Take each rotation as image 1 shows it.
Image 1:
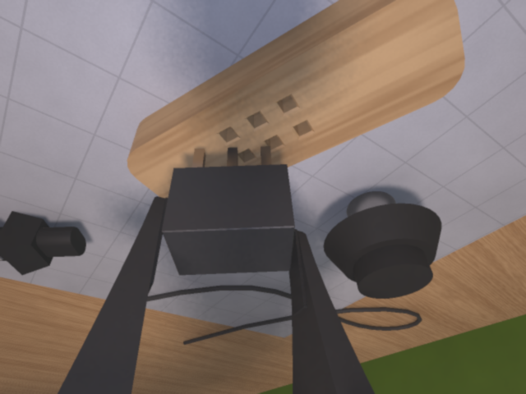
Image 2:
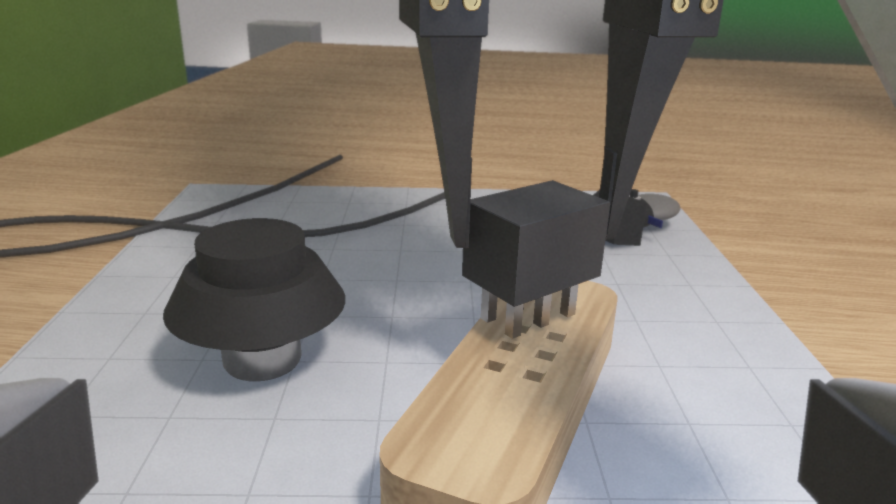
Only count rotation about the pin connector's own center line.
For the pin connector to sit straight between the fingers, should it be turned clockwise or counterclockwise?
Clockwise
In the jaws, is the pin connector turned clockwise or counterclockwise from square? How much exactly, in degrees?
Counterclockwise, 25 degrees
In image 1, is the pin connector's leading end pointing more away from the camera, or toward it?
Away
